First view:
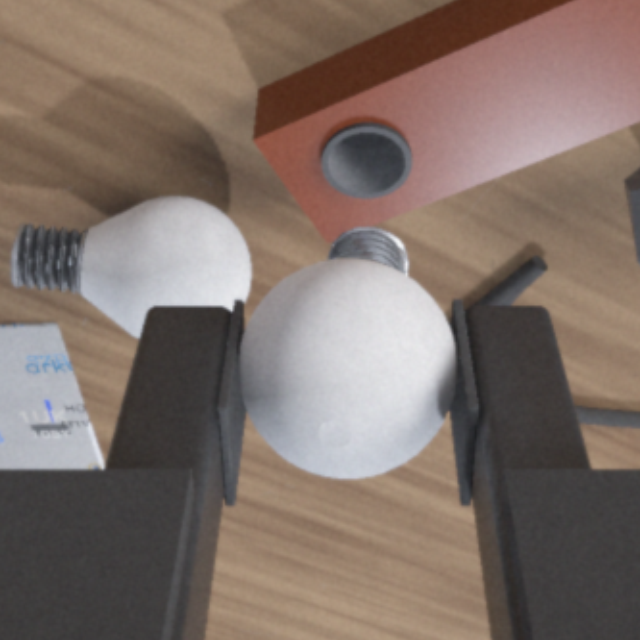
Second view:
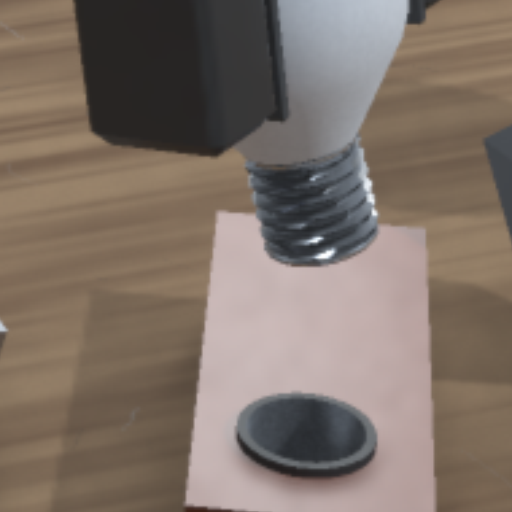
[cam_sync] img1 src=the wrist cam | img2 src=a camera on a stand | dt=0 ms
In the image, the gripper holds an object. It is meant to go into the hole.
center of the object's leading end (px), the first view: (368, 260)
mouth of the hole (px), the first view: (366, 163)
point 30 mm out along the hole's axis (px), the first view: (369, 274)
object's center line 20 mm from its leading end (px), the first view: (356, 322)
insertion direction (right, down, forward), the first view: [0.00, -0.69, 0.72]
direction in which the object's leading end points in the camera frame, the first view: [0.11, -0.49, 0.86]
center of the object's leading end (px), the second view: (322, 240)
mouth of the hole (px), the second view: (306, 429)
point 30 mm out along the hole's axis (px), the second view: (325, 216)
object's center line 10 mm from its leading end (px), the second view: (305, 166)
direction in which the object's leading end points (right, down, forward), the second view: [0.28, 0.89, 0.36]
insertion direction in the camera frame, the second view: [0.02, 0.90, 0.44]
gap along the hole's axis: 27 mm
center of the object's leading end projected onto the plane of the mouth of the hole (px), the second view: (305, 429)
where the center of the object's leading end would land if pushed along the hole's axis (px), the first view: (366, 163)
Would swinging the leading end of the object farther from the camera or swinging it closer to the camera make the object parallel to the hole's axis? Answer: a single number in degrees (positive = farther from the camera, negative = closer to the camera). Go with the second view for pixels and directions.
1
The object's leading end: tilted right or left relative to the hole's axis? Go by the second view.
right
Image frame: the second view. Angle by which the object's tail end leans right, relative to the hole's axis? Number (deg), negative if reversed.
-15
